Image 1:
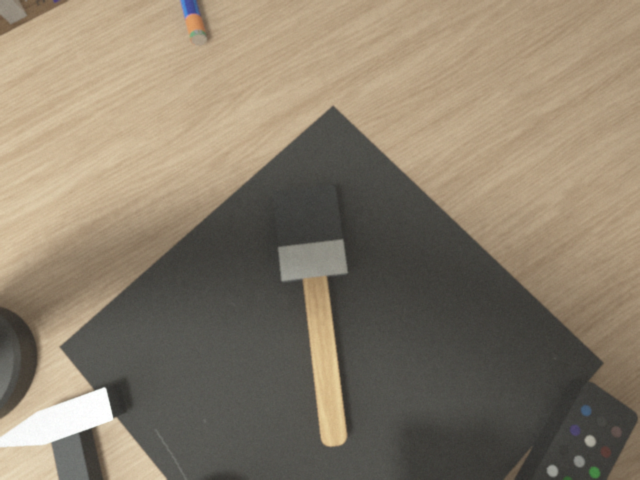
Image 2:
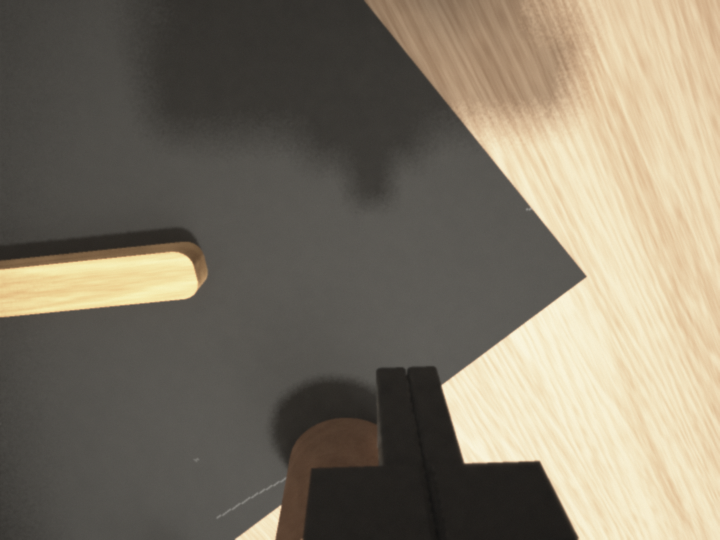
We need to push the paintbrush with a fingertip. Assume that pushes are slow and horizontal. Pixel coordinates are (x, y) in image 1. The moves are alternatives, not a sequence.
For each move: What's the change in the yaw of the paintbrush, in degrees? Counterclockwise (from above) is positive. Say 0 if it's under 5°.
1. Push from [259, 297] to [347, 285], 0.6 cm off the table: 19
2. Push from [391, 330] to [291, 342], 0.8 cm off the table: -27
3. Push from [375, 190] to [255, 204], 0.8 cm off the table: 36
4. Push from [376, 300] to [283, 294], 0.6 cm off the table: -32
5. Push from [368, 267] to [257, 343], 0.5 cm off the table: -28
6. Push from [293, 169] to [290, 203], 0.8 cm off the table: 0
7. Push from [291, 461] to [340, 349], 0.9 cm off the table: 21
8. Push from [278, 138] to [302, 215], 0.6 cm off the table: 0
